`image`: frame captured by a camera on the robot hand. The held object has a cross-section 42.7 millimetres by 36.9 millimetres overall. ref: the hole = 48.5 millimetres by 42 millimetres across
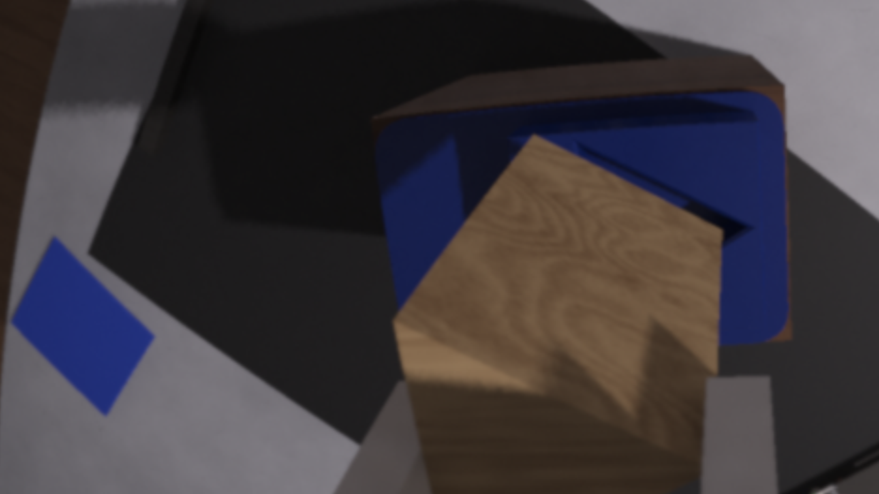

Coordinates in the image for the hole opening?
(639, 234)

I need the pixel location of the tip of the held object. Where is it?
(601, 232)

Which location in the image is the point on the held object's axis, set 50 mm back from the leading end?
(560, 346)

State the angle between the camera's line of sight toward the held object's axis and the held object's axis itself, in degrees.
22°

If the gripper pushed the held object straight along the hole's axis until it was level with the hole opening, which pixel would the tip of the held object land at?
(617, 185)

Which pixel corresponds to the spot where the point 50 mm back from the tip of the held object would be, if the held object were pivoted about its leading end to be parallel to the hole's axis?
(574, 316)

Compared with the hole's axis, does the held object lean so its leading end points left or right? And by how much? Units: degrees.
Right, 3°

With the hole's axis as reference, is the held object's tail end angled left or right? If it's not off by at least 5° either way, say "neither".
neither

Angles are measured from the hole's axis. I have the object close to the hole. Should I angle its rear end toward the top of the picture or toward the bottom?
Top

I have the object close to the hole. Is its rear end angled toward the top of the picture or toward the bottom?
Bottom

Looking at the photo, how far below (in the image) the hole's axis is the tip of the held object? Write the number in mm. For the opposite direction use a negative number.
-13.0

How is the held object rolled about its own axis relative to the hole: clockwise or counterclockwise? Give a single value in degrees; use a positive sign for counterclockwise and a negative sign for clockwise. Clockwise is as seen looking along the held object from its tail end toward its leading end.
-1
